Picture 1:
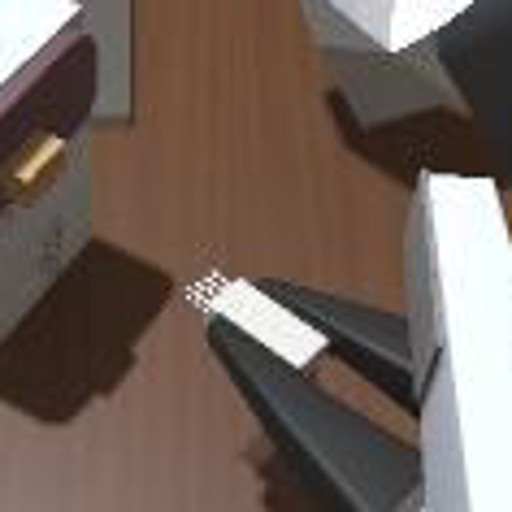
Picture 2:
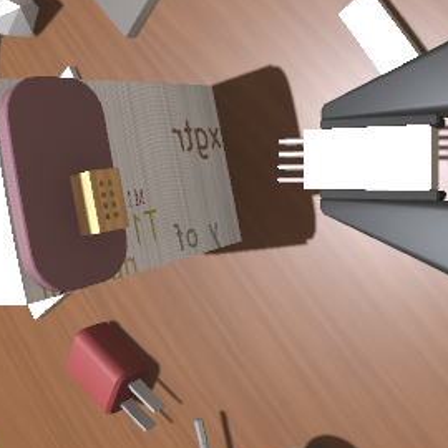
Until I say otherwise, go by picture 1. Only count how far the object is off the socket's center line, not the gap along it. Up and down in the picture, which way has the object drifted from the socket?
Down
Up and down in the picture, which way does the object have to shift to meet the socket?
Up
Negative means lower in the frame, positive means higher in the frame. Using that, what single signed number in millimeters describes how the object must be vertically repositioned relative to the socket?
+6.8 mm
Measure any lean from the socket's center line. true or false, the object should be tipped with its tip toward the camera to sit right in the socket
true
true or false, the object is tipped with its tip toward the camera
false
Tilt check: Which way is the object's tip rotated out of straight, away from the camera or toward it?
The tip is rotated 4.7° away from the camera.
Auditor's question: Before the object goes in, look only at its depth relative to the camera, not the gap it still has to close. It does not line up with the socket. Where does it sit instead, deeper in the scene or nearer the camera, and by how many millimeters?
Deeper in the scene, 10.7 mm
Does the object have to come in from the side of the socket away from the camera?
Yes
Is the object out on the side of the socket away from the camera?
Yes
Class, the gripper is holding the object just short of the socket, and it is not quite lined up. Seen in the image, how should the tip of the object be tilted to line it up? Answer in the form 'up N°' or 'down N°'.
down 8.3°
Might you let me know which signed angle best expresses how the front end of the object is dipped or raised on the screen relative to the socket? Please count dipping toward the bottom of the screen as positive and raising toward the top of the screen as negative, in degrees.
-8.3°
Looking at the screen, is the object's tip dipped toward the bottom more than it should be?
No
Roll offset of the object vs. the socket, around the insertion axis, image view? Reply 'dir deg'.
cw 6.6
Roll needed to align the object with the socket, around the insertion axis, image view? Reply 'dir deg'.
ccw 6.6
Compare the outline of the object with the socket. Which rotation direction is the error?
Clockwise
